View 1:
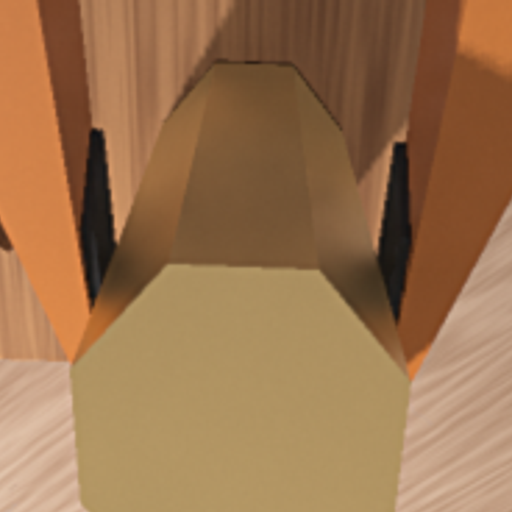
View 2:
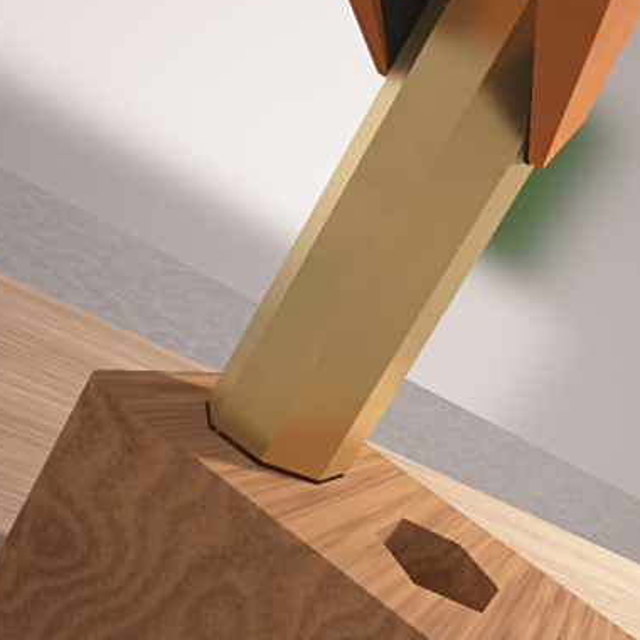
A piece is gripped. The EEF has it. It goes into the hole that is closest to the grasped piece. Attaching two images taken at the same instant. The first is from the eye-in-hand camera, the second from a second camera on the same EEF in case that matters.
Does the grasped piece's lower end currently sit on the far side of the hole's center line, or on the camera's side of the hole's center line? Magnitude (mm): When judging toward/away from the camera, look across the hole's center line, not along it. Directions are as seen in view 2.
0 mm
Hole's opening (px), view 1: (251, 168)
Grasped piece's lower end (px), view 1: (251, 170)
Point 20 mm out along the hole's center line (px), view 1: (251, 192)
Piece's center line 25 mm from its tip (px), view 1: (250, 200)
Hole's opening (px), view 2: (276, 439)
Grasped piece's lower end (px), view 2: (279, 435)
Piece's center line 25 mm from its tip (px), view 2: (329, 349)
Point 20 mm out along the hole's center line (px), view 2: (316, 371)
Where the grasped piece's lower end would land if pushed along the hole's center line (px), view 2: (276, 440)
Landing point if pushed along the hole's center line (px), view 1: (251, 168)
